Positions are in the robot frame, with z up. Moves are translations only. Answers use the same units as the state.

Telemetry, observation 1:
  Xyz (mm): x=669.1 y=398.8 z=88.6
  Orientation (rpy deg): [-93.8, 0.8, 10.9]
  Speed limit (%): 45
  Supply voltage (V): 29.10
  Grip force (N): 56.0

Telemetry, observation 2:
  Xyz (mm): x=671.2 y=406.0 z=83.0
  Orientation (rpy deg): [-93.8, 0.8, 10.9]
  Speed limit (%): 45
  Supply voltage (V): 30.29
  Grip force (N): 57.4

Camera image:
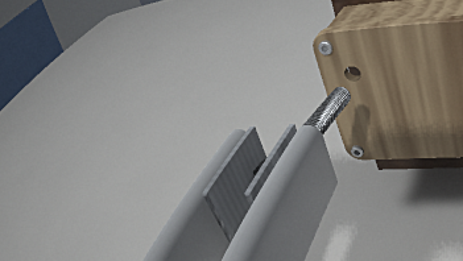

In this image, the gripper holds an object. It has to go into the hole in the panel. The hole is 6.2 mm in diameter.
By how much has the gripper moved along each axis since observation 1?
x=2.1 y=7.2 z=-5.6

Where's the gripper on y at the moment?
406.0
